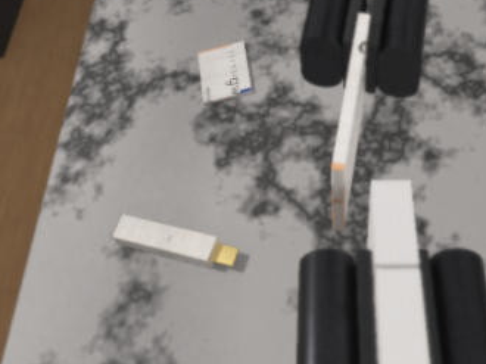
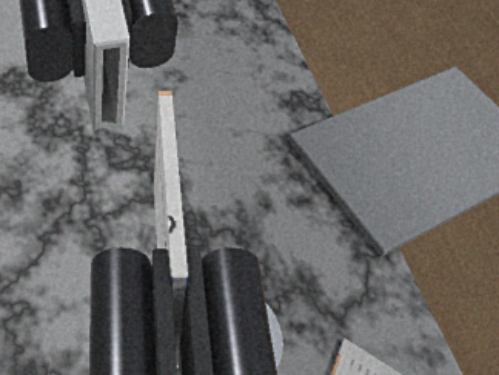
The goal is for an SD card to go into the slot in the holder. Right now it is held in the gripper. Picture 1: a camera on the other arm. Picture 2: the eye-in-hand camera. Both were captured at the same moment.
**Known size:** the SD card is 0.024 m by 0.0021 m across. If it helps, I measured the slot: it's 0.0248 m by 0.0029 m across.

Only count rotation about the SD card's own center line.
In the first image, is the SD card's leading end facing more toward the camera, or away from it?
toward
